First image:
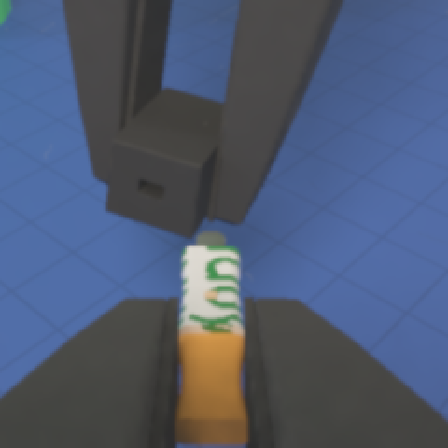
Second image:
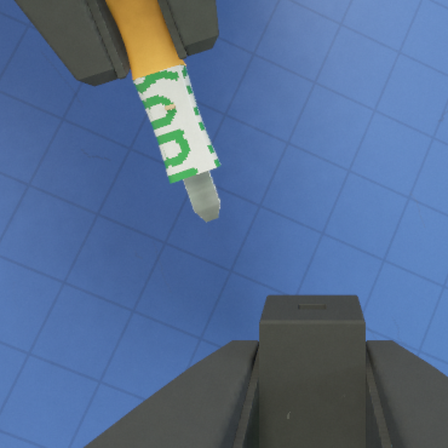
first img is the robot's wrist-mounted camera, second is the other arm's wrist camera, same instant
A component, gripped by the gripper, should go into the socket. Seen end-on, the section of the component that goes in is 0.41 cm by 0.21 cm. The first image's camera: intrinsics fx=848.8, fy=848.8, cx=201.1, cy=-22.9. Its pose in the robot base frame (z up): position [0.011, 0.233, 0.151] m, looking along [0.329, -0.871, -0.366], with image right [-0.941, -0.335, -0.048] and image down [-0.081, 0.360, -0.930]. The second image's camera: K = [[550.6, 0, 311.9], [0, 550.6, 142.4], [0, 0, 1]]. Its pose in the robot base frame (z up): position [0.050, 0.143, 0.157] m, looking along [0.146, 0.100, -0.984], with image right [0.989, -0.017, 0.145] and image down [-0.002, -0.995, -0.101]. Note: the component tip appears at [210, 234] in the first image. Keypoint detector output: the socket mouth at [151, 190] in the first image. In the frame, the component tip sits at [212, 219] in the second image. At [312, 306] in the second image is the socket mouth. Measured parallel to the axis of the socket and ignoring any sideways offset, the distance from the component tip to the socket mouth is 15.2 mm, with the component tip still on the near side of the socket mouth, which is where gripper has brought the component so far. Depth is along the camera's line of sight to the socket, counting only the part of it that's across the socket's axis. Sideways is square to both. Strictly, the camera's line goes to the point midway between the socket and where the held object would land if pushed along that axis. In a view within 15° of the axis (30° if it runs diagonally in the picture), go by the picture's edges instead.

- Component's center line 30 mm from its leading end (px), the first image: [211, 388]
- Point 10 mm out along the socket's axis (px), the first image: [126, 220]
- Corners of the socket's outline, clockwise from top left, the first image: [139, 179], [164, 187], [162, 201], [137, 193]
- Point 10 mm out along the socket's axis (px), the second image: [312, 245]
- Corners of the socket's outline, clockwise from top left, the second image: [298, 304], [326, 304], [326, 309], [298, 309]
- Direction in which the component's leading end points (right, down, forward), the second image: [0.33, 0.94, 0.05]
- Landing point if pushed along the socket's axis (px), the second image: [212, 319]
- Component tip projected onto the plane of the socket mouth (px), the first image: [242, 184]

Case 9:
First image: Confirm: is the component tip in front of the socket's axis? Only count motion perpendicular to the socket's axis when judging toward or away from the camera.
Yes

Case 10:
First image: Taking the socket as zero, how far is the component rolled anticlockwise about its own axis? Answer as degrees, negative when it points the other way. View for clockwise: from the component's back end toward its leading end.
8

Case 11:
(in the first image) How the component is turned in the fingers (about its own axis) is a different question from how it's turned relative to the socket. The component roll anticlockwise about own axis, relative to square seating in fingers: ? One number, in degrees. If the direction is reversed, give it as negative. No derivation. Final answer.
0
